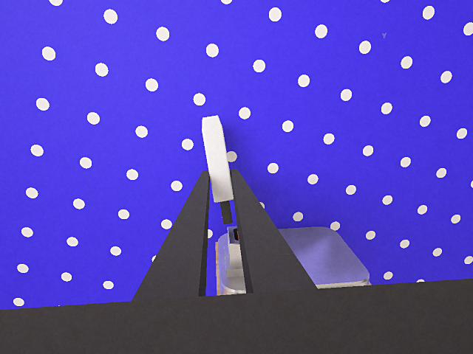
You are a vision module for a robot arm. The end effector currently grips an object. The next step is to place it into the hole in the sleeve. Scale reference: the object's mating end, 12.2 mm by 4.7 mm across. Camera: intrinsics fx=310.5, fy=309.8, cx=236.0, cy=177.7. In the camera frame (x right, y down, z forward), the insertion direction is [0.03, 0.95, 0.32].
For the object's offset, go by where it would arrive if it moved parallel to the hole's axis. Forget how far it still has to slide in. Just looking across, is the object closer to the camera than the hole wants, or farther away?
farther away
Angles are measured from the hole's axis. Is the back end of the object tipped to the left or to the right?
left
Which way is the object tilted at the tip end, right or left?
Right
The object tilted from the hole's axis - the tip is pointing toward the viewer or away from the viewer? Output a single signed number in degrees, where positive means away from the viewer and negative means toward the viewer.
-15
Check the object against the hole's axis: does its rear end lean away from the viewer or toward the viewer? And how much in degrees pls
Away, 15°
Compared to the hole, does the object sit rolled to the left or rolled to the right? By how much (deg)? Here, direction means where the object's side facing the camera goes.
Left, 1°
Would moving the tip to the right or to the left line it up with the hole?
Right
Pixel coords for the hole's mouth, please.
(239, 234)
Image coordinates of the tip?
(228, 221)
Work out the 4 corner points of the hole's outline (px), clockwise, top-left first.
(233, 228), (243, 227), (245, 240), (234, 240)
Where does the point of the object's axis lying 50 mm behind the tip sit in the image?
(211, 125)
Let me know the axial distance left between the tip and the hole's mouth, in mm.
4.6 mm
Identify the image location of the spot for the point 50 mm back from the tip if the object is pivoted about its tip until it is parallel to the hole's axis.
(224, 124)
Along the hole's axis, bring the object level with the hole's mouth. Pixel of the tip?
(228, 229)
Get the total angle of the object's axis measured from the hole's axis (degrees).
16°
